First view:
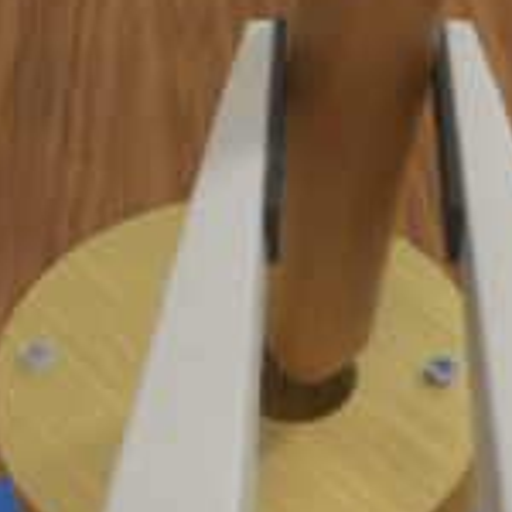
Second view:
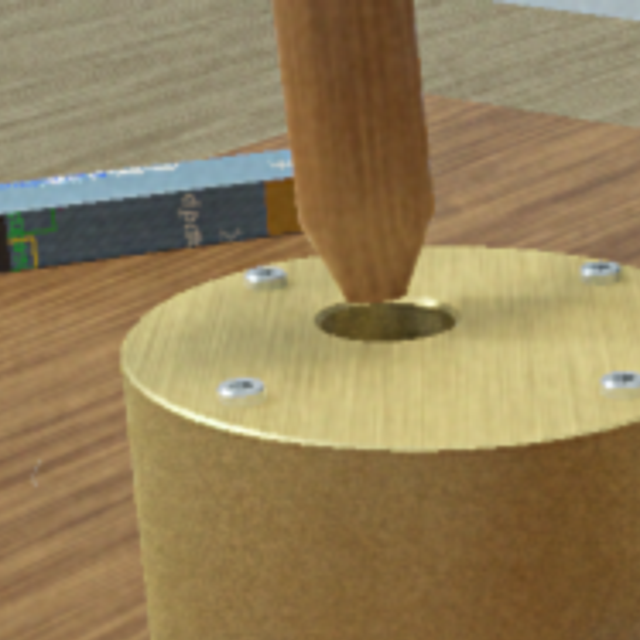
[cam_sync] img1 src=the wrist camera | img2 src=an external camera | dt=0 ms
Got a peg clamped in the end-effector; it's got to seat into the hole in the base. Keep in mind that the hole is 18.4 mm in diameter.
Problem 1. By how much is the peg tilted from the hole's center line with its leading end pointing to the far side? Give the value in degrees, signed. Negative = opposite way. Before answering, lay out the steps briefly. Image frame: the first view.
If it were straight, the peg would be seen about 39° from end-on
It's seen about 38° from end-on
Its upper end leans 39 - 38 = 1° to the near side, so its leading end points to the far side
Answer: 1
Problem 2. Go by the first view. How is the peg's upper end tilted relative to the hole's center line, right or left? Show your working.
Leading end at (307, 363)
50 mm back along its center line: (347, 135)
If it were straight, that would be at (300, 125)
The difference has a component of 46.2 px right
At about 7.54 px/mm, that's 46.2 / 7.54 = 6.1 mm
Its upper end leans asin(6.1 / 50) = 7° that way, so its leading end points left
Answer: Right
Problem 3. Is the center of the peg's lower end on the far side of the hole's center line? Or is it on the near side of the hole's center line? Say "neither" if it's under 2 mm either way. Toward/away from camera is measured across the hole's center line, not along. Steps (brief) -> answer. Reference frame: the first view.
The first view: leading end at (307, 363), hole at (296, 374)
The second view: leading end at (376, 296), hole at (387, 318)
Let g be the gap along the axis, d the offset away from the first view's camera, and s the offset to the right in the first view
s ≈ 1.8 mm
In the first view it looks 1.8 mm out along the axis: 0.62 g + 0.78 d - 0.01 s = 1.8
In the second view it looks 2.9 mm out along the axis: 0.95 g - 0.23 d + 0.21 s = 2.9
Solving: g = 2.7 mm, d = 0.2 mm
Answer: neither
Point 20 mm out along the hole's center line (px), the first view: (293, 291)
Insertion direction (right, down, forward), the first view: [0.00, 0.79, 0.62]
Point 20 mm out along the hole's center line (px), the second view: (381, 169)
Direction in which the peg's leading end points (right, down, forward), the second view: [0.08, 0.91, 0.41]
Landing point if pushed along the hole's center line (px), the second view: (377, 316)
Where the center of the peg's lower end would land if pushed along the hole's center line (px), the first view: (307, 373)
